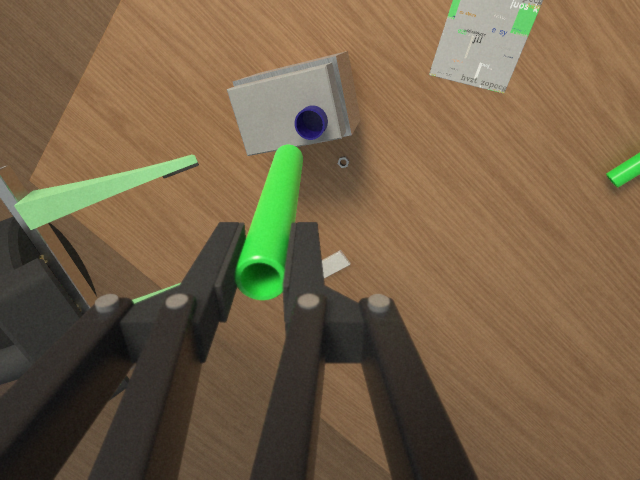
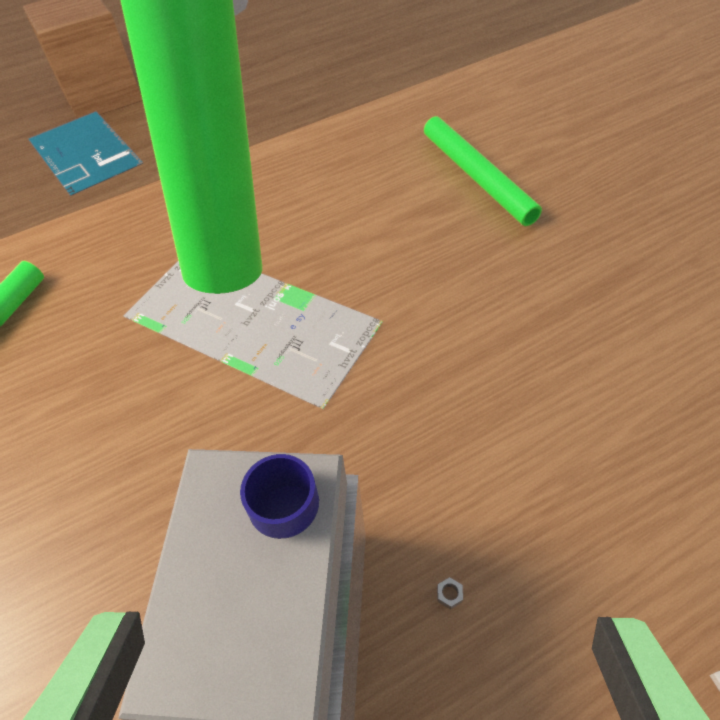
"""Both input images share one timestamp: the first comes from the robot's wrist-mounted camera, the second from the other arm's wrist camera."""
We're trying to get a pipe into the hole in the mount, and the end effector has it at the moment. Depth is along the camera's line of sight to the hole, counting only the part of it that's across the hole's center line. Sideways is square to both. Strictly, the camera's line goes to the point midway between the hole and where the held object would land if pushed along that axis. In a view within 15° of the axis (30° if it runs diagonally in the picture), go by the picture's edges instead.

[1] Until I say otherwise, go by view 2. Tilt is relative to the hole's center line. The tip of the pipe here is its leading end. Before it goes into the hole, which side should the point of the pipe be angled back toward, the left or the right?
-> It should be angled back toward the right.
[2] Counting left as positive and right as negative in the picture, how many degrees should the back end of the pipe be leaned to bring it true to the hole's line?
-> 8°
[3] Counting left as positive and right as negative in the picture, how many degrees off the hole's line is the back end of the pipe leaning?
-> -8°
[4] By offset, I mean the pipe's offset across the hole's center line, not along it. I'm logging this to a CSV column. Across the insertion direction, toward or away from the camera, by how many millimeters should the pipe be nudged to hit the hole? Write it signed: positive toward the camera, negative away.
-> 6.0
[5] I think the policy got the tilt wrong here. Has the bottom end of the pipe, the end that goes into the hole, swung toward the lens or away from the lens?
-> toward
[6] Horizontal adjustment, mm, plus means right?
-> -4.7 mm
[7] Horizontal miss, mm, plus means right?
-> 4.7 mm
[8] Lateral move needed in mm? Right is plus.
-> -4.7 mm
